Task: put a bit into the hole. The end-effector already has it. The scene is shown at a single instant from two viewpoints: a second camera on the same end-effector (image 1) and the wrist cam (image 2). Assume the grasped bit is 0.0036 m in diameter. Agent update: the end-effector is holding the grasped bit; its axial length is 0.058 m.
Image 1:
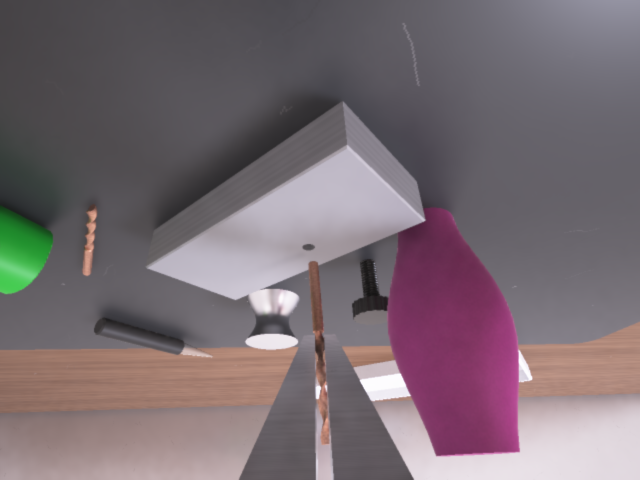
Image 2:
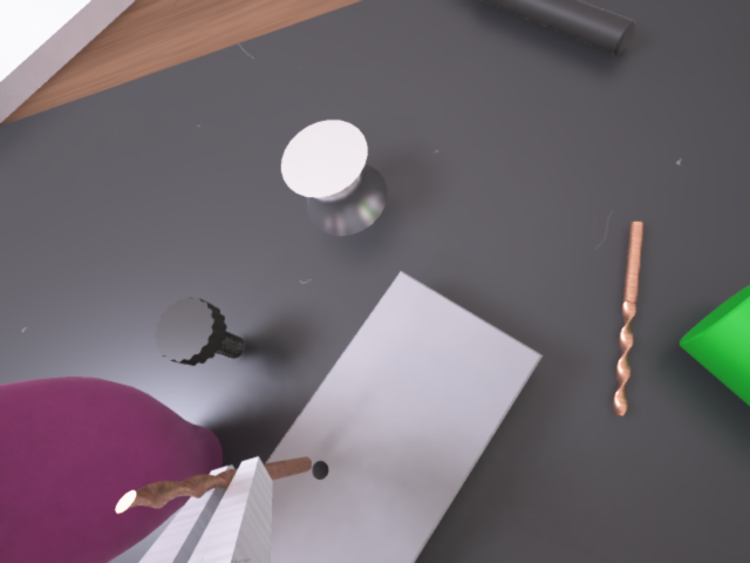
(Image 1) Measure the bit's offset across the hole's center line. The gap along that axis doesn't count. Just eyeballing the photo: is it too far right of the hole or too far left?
It's too far right.
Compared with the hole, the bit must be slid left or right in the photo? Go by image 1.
Left
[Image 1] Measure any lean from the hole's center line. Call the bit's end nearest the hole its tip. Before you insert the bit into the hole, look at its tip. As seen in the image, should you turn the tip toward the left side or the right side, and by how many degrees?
The right side, 2 degrees
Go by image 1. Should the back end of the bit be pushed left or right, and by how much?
Left, 2°
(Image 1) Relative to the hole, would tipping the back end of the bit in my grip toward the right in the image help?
No
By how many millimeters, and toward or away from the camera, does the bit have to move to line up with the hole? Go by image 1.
2.1 mm toward the camera.
